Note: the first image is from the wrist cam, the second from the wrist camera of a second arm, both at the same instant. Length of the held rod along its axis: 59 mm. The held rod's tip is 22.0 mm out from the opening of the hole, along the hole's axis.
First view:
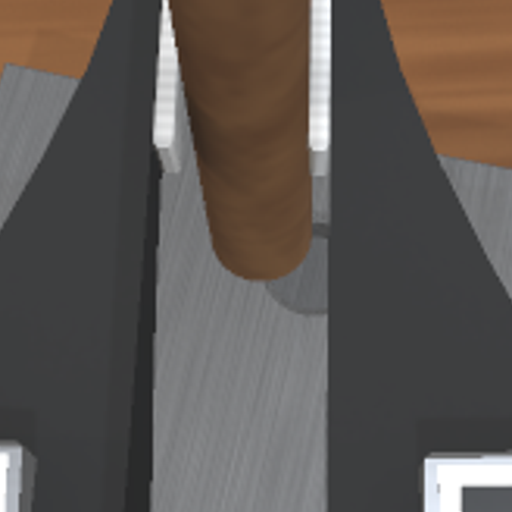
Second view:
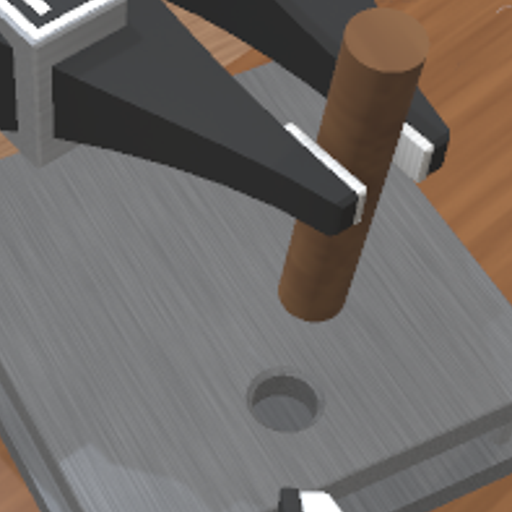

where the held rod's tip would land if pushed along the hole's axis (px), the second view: (297, 370)
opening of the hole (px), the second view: (285, 399)

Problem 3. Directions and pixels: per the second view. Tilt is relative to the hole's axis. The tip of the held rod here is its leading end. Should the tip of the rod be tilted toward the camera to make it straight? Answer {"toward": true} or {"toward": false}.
{"toward": true}

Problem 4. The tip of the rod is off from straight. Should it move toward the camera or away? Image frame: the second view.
toward

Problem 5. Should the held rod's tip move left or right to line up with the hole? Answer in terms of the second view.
left

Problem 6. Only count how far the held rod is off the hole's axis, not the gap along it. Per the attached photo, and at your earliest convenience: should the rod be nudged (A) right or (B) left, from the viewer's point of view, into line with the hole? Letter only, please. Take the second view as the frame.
B
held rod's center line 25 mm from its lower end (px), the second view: (339, 199)
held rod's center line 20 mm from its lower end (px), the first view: (253, 155)
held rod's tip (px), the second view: (311, 293)
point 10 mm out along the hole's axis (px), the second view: (292, 365)

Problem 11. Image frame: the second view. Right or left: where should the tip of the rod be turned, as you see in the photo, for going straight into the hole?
right

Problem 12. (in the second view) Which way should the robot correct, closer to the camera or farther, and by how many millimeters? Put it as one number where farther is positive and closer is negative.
-6.4 mm
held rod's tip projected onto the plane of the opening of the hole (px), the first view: (269, 287)
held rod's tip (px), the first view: (261, 233)
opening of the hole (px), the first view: (314, 262)

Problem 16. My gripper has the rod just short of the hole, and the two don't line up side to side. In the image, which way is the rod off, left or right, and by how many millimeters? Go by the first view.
Left, 5.9 mm

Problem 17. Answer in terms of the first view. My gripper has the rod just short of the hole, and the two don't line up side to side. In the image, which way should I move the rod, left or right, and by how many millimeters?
Right, 5.9 mm
